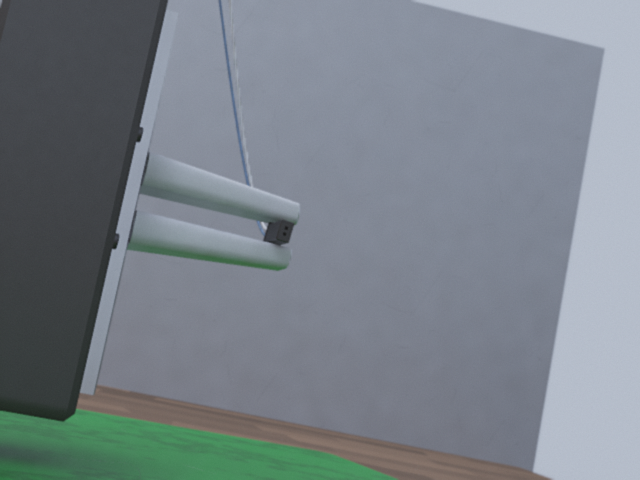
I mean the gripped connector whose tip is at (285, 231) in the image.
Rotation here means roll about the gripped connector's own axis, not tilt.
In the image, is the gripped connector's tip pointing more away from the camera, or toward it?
toward
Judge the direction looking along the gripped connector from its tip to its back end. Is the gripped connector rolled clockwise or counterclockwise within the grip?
clockwise
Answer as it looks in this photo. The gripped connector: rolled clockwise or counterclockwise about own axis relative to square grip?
clockwise
